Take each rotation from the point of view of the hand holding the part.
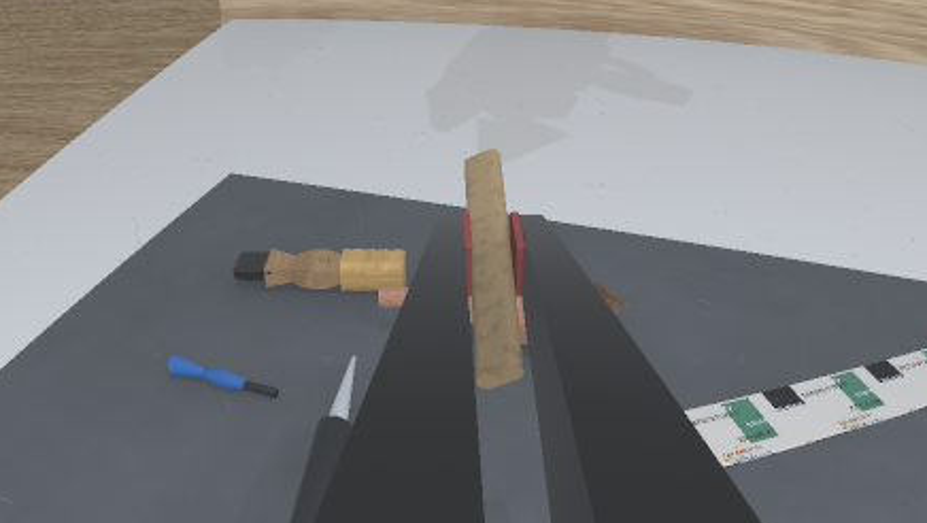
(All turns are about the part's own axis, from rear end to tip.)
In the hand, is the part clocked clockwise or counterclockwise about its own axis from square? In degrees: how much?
counterclockwise, 29°

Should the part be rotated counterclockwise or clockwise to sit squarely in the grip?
clockwise

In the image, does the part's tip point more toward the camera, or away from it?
away
